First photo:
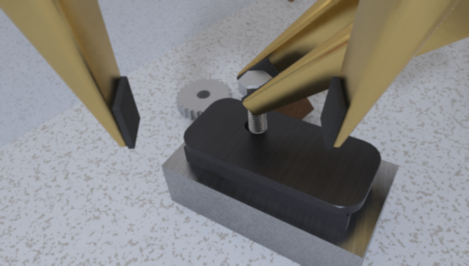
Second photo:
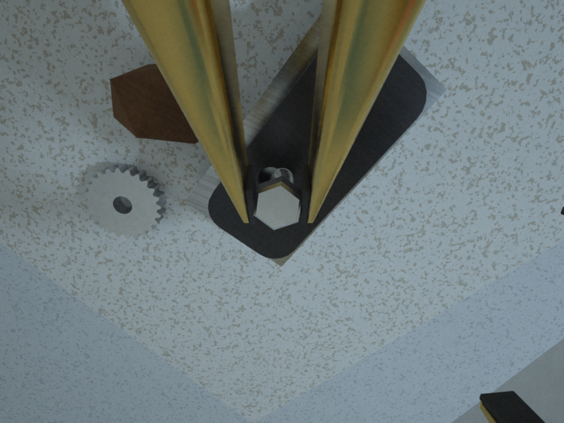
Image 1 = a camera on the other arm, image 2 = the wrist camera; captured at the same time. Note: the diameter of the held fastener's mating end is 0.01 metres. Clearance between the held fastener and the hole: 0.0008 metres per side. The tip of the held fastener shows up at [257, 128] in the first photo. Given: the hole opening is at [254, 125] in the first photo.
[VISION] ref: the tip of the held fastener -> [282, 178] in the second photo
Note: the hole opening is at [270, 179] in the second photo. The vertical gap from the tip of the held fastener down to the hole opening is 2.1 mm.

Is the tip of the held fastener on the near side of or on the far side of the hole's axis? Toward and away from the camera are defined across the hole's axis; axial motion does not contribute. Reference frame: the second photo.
Near side

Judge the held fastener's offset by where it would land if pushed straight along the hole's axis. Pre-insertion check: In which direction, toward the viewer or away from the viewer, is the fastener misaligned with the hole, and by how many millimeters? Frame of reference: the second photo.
Toward the viewer, 1.5 mm

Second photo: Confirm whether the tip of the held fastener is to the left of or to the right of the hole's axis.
Right

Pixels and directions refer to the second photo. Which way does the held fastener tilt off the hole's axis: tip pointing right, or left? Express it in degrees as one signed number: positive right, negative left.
3

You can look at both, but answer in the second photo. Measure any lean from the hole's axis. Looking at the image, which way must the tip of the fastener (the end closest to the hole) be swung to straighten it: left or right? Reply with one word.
left
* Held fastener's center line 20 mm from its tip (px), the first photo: [256, 98]
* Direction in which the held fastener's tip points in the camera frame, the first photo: [0.07, 0.76, 0.64]
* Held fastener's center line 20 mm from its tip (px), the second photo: [279, 194]
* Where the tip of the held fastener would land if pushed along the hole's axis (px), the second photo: [282, 177]
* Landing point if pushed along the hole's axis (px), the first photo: [258, 131]
